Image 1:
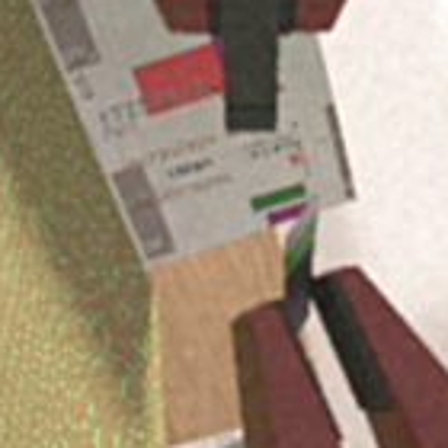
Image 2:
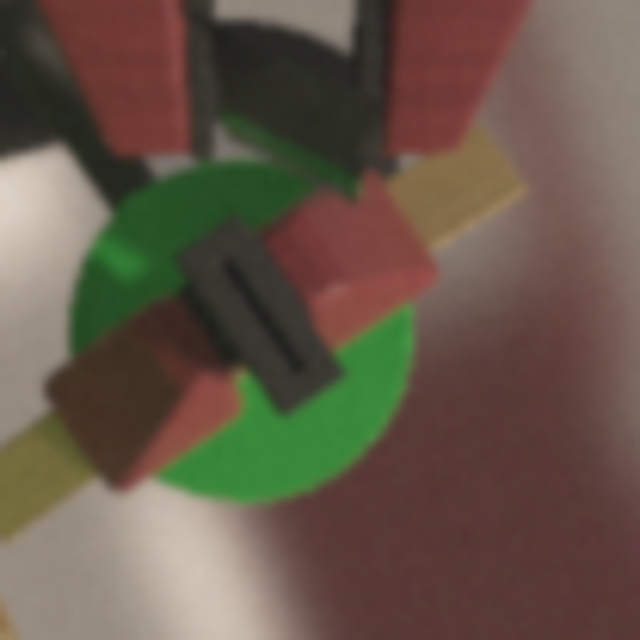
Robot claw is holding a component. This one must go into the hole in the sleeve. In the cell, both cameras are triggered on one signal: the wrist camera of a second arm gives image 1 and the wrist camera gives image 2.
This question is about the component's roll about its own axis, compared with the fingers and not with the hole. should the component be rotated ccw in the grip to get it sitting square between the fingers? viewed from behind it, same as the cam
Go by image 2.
yes
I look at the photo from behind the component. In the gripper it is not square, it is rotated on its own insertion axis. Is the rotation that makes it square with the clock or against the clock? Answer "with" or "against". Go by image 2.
against
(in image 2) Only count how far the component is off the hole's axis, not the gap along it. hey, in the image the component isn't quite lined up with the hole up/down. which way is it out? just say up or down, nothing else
up
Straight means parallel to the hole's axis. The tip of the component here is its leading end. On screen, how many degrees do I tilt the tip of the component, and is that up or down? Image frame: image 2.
3°, up
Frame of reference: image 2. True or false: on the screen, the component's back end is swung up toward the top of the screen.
True
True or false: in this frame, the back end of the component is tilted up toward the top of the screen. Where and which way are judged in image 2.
True
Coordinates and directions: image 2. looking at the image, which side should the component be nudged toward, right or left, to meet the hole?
left
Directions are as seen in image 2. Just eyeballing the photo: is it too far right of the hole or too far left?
It's too far right.
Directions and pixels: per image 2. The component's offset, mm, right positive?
2.4 mm
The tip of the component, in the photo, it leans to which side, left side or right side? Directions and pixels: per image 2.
right
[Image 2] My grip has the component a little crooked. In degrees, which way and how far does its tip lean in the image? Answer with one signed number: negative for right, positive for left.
-2°
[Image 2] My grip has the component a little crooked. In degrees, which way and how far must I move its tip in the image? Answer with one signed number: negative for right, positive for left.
2°
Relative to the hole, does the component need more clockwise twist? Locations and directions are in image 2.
Yes.
